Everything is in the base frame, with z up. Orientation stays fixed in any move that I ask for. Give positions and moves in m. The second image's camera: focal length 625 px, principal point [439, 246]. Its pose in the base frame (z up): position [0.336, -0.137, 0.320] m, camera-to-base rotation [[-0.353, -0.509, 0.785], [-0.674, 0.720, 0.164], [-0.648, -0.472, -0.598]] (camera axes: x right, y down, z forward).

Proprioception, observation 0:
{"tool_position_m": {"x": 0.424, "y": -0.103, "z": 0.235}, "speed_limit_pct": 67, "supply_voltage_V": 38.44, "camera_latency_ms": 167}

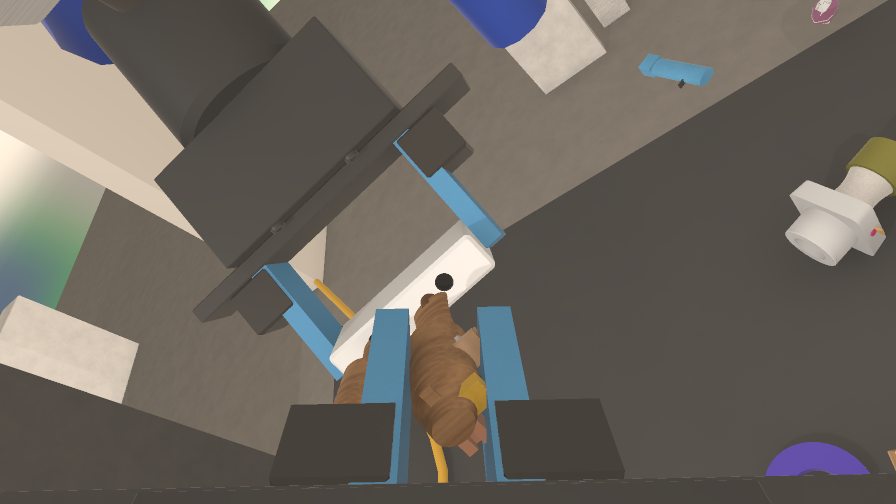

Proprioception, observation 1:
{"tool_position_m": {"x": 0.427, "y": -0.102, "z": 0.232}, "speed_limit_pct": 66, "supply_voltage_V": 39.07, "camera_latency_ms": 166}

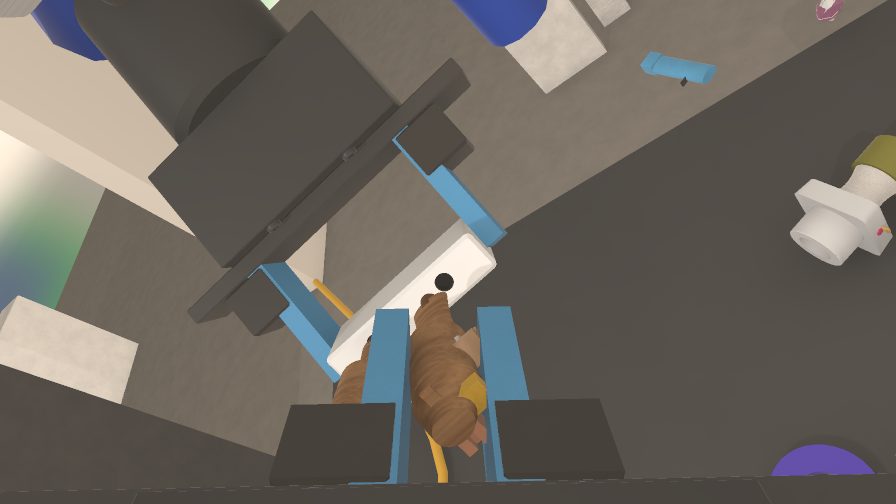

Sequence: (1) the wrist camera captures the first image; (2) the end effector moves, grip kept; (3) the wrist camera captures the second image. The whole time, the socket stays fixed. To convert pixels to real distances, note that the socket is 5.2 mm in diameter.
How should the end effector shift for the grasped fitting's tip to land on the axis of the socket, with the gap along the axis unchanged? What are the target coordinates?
{"x": 0.425, "y": -0.105, "z": 0.229}
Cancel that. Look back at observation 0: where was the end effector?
{"x": 0.424, "y": -0.103, "z": 0.235}
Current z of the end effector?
0.232
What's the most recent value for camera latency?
166 ms
